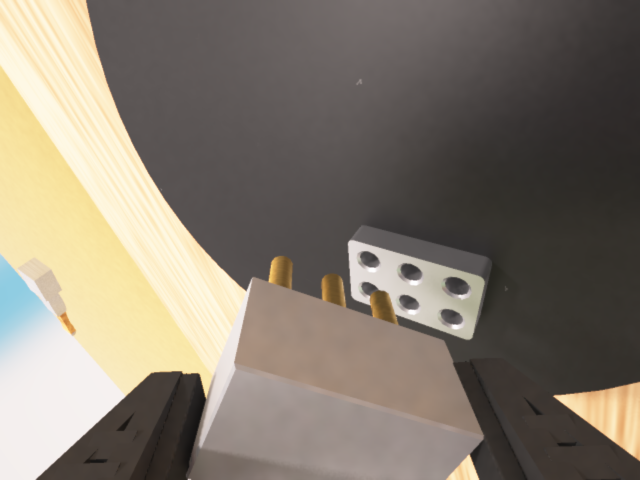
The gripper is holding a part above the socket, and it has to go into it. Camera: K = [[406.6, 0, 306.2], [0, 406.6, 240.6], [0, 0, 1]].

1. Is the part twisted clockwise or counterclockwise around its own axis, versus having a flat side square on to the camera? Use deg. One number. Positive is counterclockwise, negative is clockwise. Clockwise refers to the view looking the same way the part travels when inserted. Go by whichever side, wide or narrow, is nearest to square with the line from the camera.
-25.3
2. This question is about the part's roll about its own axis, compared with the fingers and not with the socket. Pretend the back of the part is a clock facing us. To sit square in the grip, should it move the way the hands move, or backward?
It should move backward, 25.3°.
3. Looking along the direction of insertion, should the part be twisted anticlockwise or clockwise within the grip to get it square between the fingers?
anticlockwise
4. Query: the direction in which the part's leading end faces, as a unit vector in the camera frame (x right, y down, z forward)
[0.00, -0.47, 0.88]
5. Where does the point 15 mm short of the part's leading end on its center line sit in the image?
(325, 376)
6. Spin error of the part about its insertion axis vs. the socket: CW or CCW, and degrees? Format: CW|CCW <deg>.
CW 25.3
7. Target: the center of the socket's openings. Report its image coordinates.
(409, 289)
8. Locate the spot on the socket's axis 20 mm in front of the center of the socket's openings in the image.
(361, 376)
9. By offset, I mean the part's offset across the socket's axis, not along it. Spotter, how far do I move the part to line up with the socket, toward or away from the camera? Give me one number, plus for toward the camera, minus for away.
-5 mm
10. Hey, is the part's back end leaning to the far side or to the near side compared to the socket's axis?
near side
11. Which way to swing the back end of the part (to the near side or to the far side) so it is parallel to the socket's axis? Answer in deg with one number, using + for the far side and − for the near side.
24.8
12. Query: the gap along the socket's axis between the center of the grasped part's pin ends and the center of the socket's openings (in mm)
16
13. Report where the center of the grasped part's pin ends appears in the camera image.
(321, 302)
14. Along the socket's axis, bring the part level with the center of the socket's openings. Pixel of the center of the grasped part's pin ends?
(366, 241)
